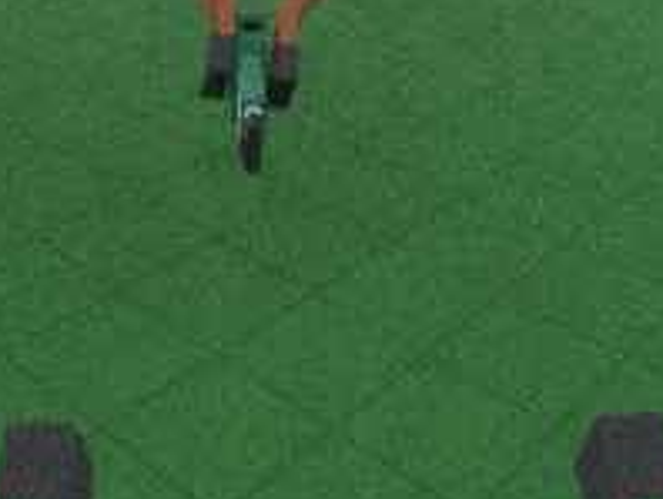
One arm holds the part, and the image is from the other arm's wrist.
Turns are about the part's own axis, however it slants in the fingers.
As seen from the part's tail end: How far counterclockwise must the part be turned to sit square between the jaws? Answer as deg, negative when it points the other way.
+7.1
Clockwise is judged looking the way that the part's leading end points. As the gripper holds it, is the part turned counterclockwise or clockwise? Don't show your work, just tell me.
Clockwise
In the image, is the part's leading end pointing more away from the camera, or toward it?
Toward
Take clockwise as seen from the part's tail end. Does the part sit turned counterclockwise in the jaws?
No
